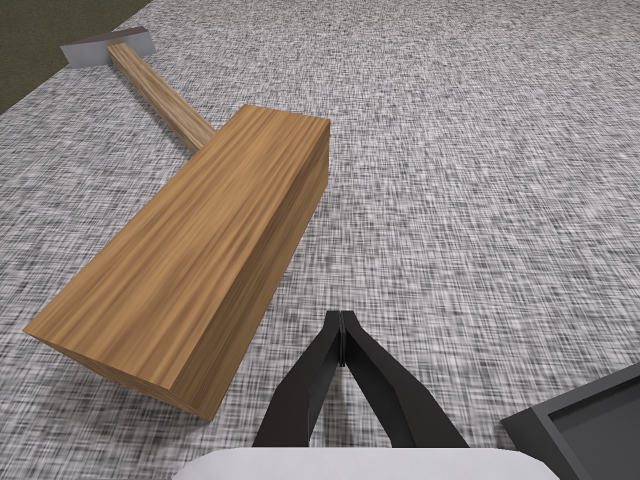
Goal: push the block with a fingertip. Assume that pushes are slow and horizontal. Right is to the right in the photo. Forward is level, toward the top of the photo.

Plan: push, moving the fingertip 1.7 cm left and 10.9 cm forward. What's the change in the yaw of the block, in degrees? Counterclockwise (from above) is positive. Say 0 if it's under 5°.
10

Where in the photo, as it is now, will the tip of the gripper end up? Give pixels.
(309, 177)

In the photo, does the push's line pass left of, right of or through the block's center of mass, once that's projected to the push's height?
Right of it

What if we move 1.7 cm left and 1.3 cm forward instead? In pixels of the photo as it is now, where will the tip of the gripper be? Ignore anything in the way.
(304, 302)

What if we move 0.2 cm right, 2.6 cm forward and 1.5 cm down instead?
(340, 293)

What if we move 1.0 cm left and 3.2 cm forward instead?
(318, 269)

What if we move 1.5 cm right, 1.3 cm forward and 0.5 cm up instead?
(369, 295)
